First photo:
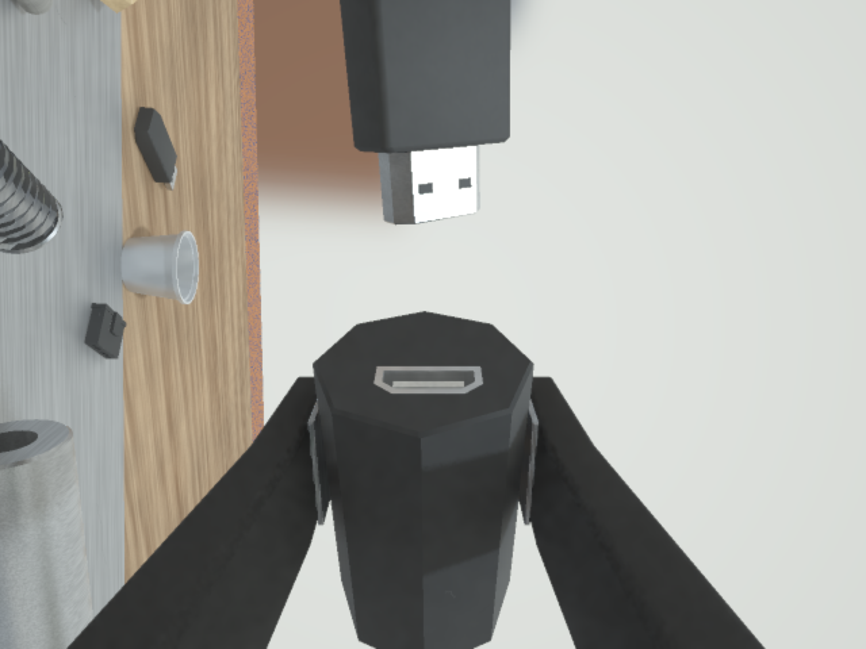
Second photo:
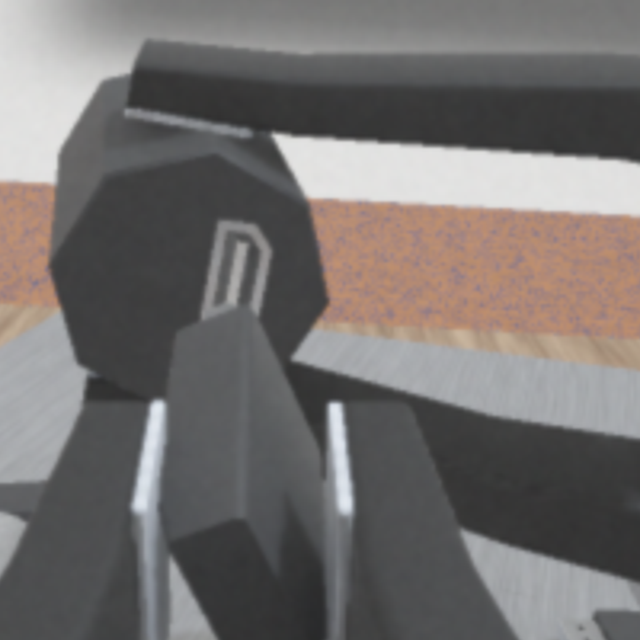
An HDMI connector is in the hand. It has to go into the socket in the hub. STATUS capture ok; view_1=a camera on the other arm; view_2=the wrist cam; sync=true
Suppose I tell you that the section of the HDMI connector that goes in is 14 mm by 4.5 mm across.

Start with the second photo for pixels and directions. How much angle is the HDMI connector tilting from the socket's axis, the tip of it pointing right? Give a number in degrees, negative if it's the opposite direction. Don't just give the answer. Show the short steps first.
Tip at (250, 356)
30 mm back along its center line: (246, 505)
If it were straight, that would be at (291, 497)
The difference has a component of 45.7 px left
At about 11.51 px/mm, that's 45.7 / 11.51 = 4.0 mm
Its tail end leans asin(4.0 / 30) = 8° that way, so its tip points right
Answer: 8
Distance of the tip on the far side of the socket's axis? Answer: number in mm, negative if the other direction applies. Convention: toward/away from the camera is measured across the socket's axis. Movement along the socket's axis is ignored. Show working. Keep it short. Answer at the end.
The second photo: tip at (250, 356), socket at (235, 285)
The first photo: tip at (437, 217), socket at (428, 379)
Let g be the gap along the axis, d the offset away from the second photo's camera, and s the offset to the right in the second photo
s ≈ -0.7 mm
In the second photo it looks 7.9 mm out along the axis: 0.37 g + 0.93 d + 0.01 s = 7.9
In the first photo it looks 21.8 mm out along the axis: 0.82 g - 0.24 d - 0.52 s = 21.8
Solving: g = 25.6 mm, d = -1.7 mm
Answer: -1.7
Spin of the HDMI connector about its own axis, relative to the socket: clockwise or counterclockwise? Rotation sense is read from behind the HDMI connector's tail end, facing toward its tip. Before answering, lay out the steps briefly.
Across its tip, its midline runs from (231, 363) to (269, 349)
Matched to the socket, that would run from (230, 353) to (270, 360)
So it's rolled about 34° counterclockwise
Answer: counterclockwise
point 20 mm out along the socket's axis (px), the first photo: (427, 260)
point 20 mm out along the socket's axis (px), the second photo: (254, 347)
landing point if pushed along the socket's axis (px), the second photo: (227, 274)
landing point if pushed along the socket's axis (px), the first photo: (436, 374)
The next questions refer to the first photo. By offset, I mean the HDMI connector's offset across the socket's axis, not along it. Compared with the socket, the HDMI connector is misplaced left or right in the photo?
Right
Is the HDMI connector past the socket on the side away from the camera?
Yes
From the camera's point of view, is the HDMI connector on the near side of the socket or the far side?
The far side.
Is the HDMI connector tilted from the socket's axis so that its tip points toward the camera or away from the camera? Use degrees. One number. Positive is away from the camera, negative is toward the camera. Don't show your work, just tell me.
-7
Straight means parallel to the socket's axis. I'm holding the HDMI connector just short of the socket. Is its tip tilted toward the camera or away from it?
Toward the camera.
